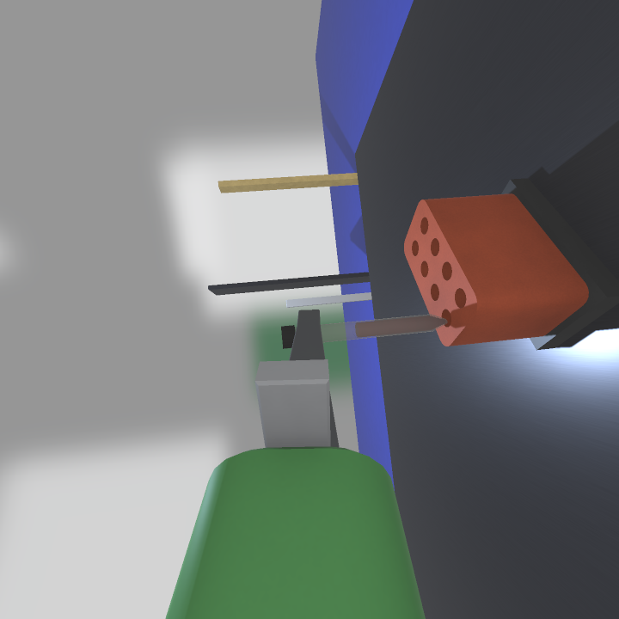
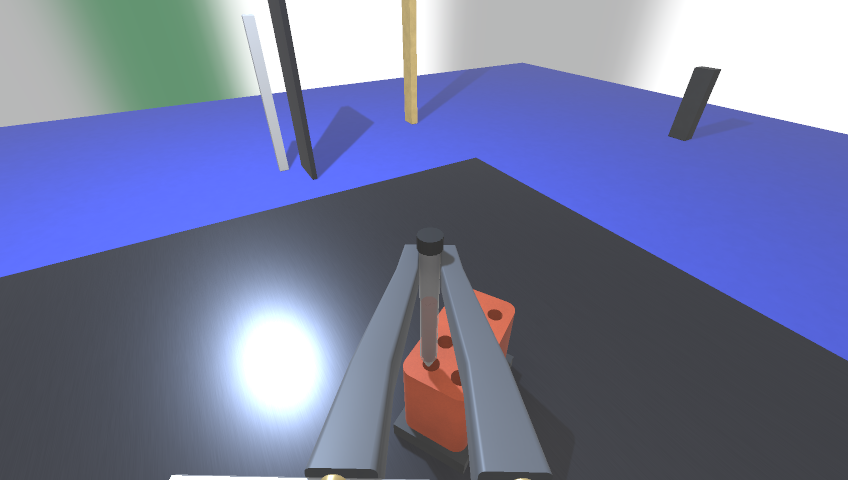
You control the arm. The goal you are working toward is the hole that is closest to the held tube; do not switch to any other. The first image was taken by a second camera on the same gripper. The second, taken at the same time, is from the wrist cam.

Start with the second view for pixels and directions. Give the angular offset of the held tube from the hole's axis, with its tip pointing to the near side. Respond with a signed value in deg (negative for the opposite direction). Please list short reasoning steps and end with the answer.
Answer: If it were straight, the held tube would be seen about 36° from end-on
It's seen about 36° from end-on
Its rear end leans 36 - 36 = 0°
=> 0
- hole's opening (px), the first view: (446, 318)
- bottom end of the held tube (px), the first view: (446, 321)
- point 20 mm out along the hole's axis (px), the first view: (409, 321)
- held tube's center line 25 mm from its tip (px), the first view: (399, 325)
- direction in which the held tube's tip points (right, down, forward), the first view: [0.99, -0.09, 0.08]
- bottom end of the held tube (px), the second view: (428, 364)
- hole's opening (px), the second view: (431, 363)
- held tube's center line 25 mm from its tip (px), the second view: (428, 334)
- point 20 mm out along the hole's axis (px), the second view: (431, 339)
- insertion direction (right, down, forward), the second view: [0.00, 0.82, 0.58]
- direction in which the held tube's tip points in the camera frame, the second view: [0.00, 0.82, 0.58]
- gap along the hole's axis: 0.2 mm
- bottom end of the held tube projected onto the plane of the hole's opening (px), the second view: (428, 364)
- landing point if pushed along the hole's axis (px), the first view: (446, 321)
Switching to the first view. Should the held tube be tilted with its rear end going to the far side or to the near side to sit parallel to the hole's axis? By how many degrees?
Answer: 0 deg
